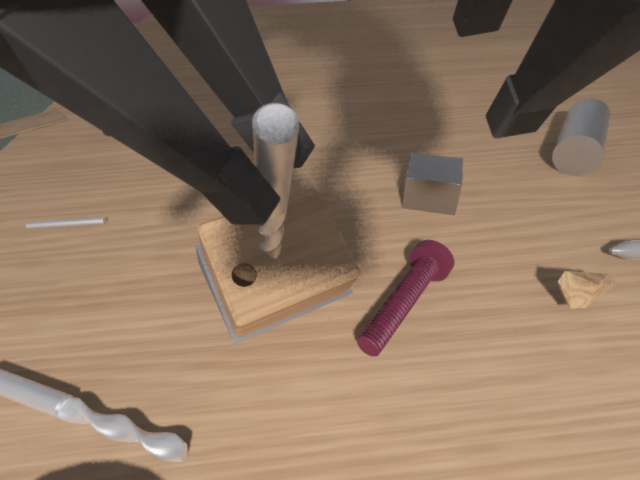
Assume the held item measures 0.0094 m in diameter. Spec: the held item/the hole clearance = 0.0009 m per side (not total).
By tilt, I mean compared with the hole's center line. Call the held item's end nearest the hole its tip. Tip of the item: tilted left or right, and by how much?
Right by 3°
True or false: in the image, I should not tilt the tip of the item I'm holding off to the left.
False
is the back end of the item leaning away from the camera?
no
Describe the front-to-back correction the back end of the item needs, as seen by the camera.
Leaning away from the camera
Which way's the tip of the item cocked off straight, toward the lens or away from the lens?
Away
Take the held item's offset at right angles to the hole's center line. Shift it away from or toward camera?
Toward
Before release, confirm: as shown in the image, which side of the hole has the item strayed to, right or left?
Right
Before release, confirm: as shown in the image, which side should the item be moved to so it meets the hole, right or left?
Left
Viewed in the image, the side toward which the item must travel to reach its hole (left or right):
Left
